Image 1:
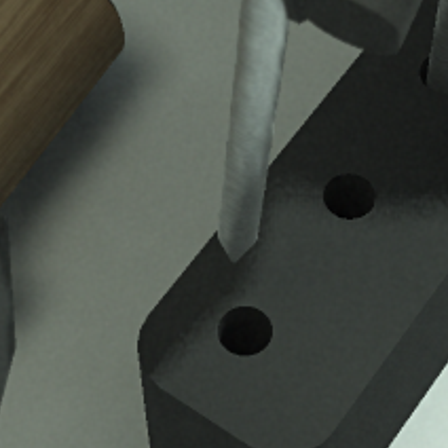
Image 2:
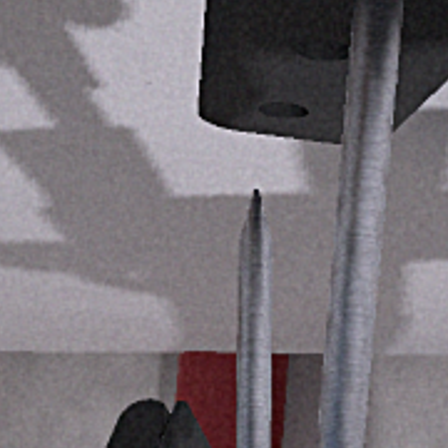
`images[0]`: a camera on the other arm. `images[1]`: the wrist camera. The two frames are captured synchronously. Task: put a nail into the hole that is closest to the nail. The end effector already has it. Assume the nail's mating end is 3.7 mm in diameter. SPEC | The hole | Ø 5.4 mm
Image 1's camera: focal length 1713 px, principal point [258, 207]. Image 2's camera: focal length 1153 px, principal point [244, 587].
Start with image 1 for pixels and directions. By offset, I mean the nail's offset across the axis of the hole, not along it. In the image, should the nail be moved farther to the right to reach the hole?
Yes
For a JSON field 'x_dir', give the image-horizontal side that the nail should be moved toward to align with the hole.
right
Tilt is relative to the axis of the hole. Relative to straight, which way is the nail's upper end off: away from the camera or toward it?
Its upper end is off toward the camera.
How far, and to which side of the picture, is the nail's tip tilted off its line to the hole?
3.5° to the left
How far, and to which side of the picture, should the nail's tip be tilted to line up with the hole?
3.5° to the right
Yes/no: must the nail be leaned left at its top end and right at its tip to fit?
yes
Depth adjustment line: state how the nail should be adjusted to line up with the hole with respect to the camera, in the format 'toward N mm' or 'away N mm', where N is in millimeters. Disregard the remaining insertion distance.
toward 3.0 mm
